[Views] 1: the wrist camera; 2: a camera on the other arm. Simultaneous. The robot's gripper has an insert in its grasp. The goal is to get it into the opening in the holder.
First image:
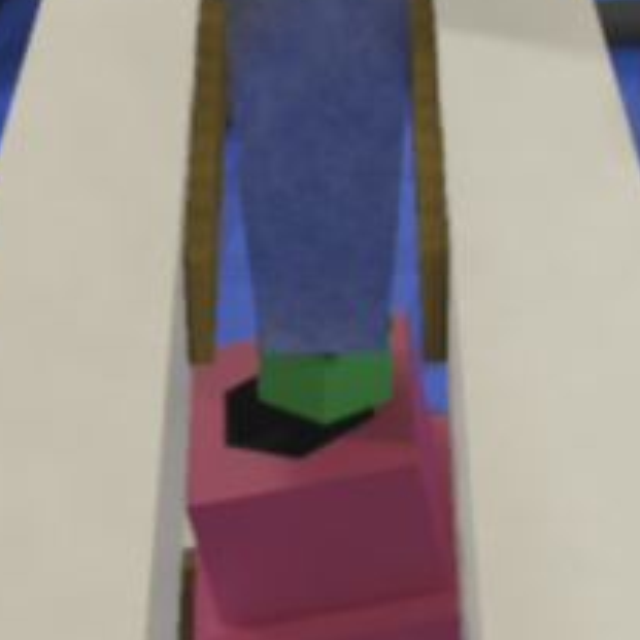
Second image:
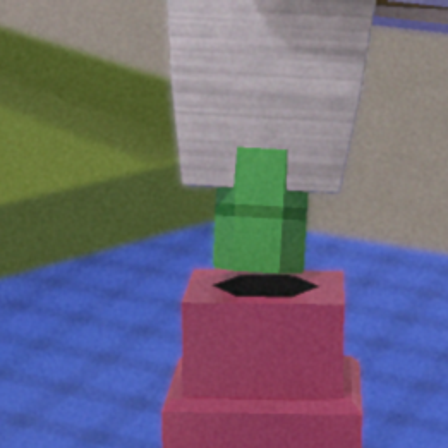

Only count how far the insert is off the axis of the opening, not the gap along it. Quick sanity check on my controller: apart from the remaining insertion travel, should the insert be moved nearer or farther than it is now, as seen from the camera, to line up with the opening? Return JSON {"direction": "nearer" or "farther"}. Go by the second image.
{"direction": "nearer"}
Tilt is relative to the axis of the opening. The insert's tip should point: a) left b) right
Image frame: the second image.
b
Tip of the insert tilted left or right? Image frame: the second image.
Left
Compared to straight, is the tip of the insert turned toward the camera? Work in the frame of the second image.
Yes
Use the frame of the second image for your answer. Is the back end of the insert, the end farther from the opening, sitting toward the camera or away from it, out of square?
Away from it
